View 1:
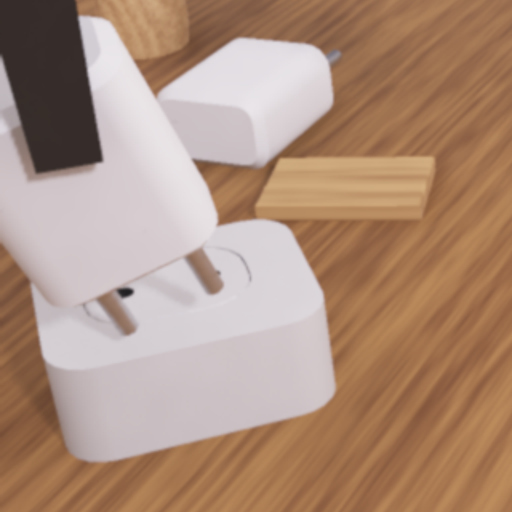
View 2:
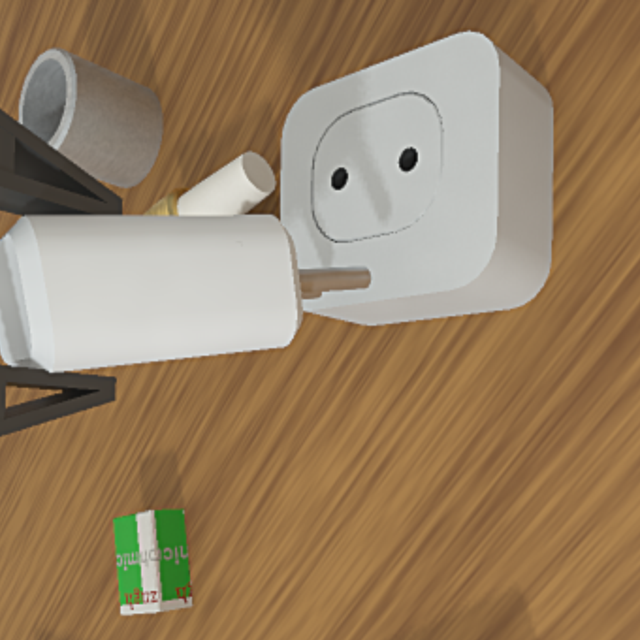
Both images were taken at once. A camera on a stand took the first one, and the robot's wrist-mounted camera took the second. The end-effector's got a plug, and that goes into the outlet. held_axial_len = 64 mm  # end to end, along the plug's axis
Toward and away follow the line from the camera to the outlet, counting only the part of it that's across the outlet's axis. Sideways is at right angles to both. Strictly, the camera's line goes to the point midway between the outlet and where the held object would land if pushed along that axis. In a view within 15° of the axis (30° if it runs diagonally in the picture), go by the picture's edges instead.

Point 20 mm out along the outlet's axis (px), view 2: [307, 137]
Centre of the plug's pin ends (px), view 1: [172, 309]
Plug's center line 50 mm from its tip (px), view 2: [93, 298]
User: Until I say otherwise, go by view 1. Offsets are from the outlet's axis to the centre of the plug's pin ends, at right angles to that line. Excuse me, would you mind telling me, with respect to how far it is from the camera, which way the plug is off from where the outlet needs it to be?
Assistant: Too near the camera
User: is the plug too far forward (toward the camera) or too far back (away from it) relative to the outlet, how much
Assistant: too far forward, 25.8 mm
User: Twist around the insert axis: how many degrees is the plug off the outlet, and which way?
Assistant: 2°, clockwise
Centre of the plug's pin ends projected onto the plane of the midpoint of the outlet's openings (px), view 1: [179, 342]
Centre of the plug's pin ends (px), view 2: [341, 283]
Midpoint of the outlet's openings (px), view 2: [372, 169]
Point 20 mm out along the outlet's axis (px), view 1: [150, 203]
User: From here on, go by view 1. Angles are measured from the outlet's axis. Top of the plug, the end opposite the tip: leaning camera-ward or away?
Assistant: Camera-ward
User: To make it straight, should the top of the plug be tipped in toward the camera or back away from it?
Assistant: It should be tipped 13 degrees back away from the camera.
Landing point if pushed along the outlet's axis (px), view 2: [366, 290]
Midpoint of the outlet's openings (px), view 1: [166, 283]
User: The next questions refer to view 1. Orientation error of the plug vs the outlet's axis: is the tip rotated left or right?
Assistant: Right
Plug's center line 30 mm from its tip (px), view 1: [104, 207]
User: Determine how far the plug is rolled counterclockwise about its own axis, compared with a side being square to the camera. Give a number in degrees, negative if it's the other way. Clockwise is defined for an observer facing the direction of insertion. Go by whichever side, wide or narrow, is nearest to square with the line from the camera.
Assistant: -11
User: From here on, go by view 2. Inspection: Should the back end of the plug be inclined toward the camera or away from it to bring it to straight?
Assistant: The back end should be inclined 12° toward the camera.
